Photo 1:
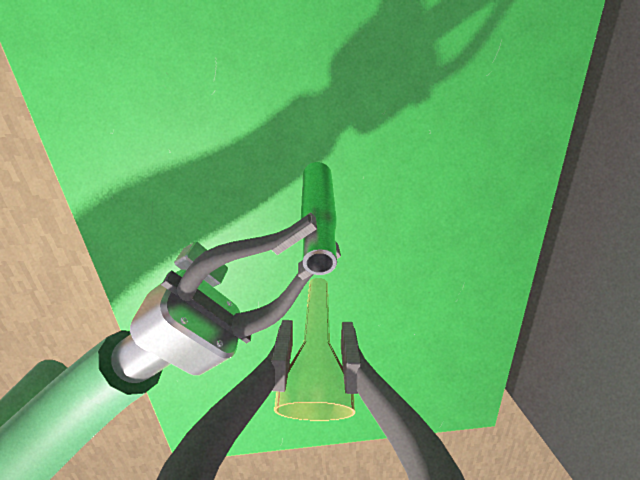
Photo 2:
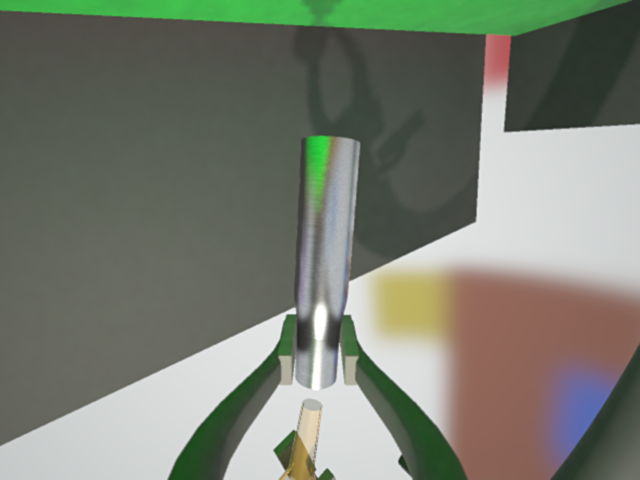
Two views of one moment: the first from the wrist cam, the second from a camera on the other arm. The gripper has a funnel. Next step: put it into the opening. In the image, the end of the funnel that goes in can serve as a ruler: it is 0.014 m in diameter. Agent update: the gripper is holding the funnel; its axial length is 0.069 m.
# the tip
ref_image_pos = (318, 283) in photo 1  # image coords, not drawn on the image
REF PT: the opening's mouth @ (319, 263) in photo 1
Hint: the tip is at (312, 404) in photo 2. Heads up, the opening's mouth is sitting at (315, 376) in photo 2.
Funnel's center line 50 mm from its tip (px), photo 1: (316, 368)
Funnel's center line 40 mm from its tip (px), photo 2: (300, 476)
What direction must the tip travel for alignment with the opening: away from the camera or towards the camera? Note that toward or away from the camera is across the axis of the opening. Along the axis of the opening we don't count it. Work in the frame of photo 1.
Towards
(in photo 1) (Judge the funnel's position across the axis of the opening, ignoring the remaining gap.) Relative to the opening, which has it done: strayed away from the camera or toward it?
away
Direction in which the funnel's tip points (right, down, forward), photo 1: [0.02, -0.75, 0.66]
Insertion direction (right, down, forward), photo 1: [-0.02, -0.63, 0.77]
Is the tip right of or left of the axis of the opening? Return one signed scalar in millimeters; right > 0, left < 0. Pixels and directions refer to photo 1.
-1
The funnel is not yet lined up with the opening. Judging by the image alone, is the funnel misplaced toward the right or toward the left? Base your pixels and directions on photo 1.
Toward the left
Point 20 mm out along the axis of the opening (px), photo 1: (320, 286)
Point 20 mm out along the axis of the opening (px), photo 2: (313, 409)
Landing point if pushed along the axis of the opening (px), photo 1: (318, 265)
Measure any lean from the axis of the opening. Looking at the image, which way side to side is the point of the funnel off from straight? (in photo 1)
Right
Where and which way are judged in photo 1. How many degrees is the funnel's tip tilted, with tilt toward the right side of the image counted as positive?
3°
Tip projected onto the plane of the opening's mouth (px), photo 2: (313, 378)
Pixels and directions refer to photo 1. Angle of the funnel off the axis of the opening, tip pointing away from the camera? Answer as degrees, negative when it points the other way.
-9
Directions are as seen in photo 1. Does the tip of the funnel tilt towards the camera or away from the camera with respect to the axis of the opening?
Towards
